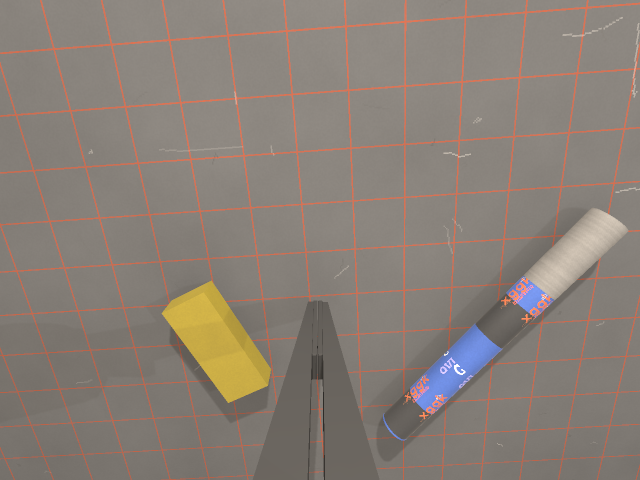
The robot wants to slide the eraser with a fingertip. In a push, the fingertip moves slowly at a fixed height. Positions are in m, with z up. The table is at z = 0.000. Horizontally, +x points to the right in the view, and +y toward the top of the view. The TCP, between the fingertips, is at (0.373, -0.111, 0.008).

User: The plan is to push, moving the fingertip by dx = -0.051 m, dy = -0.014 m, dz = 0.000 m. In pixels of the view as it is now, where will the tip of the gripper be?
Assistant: (210, 337)

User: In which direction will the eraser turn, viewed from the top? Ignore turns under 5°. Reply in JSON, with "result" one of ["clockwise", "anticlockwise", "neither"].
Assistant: {"result": "anticlockwise"}

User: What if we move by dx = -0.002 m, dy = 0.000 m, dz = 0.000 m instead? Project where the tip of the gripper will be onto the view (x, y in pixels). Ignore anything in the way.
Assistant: (314, 311)

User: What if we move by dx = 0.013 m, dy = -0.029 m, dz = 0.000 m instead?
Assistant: (343, 363)
